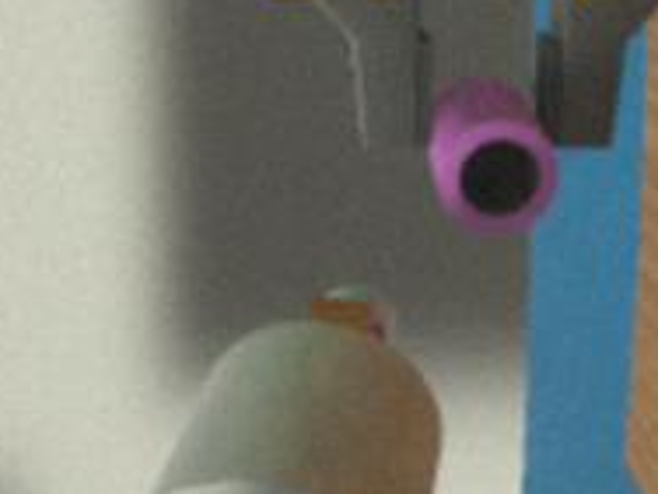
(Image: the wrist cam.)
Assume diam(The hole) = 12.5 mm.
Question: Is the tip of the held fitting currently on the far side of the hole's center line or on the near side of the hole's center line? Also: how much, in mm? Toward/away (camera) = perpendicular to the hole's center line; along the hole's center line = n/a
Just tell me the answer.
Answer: Far side, 12.0 mm
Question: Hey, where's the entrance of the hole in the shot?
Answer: (499, 178)
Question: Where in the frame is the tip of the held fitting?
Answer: (359, 313)
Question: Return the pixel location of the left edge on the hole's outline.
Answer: (461, 186)
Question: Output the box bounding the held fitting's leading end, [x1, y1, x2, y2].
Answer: [327, 284, 391, 341]
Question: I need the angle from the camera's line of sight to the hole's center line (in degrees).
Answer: 23.7°
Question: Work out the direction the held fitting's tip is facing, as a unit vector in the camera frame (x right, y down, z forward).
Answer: [0.20, -0.47, 0.86]
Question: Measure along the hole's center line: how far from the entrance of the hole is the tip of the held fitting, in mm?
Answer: 11.9 mm
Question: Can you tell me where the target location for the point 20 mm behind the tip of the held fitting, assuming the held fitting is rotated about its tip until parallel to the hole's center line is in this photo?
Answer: (364, 381)
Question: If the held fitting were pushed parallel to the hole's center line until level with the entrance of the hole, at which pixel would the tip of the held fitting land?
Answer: (356, 278)
